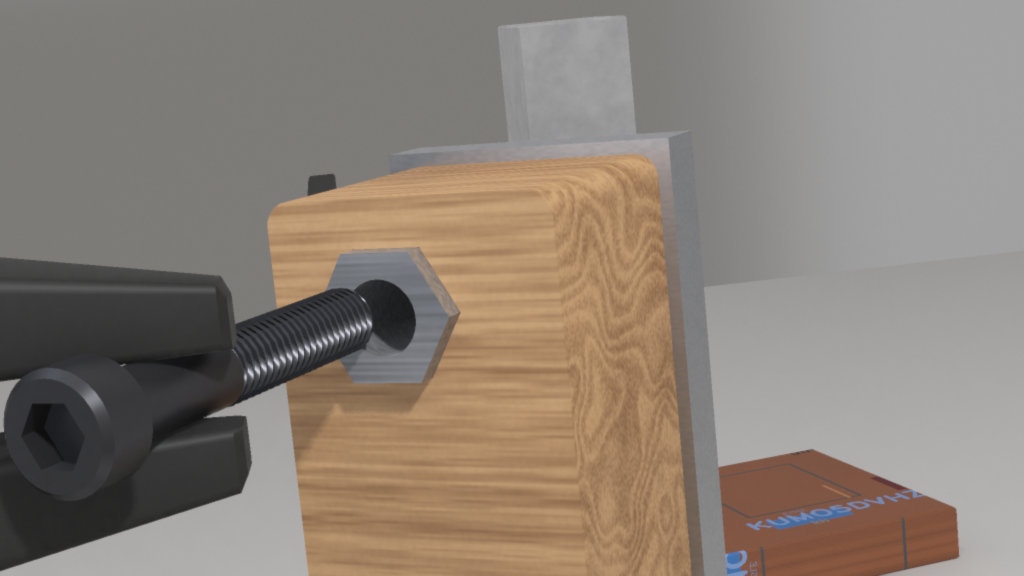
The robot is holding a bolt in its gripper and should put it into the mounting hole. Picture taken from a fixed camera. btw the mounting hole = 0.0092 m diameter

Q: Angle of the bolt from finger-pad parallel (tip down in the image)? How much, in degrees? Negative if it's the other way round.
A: 0

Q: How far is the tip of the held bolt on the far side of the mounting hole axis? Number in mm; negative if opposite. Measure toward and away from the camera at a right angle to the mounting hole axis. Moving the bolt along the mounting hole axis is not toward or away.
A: 4.4

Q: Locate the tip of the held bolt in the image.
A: [345, 319]

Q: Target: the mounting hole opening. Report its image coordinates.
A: [380, 318]

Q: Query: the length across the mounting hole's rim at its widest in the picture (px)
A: 79 px

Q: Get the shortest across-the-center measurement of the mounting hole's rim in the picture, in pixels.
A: 68 px

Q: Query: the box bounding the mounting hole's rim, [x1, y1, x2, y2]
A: [345, 279, 415, 356]

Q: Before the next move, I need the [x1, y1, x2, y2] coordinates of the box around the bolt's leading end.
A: [317, 287, 374, 351]

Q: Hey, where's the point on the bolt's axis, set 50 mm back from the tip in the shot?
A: [79, 426]

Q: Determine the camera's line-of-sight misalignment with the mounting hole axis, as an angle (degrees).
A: 31 degrees

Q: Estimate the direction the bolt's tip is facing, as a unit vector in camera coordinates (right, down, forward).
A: [0.41, -0.18, 0.90]

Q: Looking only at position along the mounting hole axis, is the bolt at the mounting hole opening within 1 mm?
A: yes

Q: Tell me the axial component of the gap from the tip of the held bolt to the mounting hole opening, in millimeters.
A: 0.2 mm

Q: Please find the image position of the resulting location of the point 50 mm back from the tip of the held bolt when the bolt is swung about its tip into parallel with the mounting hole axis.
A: [79, 426]

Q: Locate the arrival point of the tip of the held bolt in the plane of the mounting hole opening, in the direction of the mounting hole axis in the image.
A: [346, 319]
